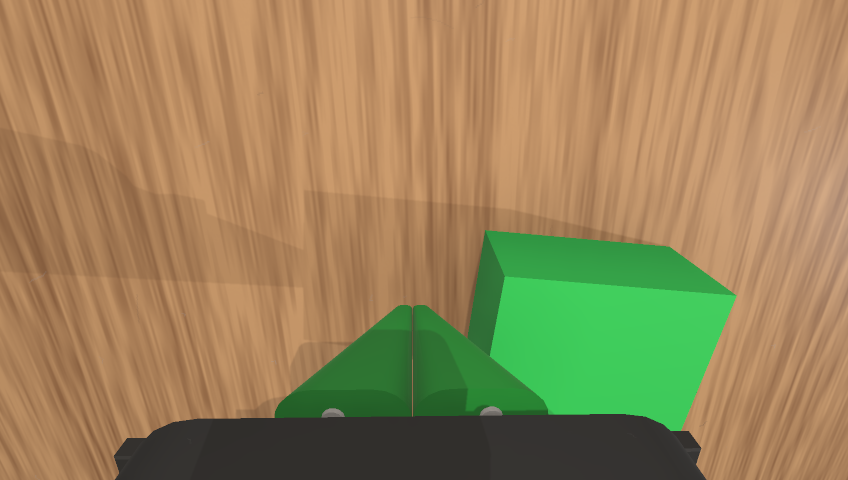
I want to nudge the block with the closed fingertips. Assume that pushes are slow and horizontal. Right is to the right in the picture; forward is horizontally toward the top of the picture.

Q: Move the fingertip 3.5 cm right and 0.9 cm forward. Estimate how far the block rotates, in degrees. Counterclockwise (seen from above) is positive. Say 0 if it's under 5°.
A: -13

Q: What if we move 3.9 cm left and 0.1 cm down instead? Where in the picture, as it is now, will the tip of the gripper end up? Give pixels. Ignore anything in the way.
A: (305, 318)

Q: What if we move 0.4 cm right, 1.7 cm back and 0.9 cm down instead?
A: (421, 342)
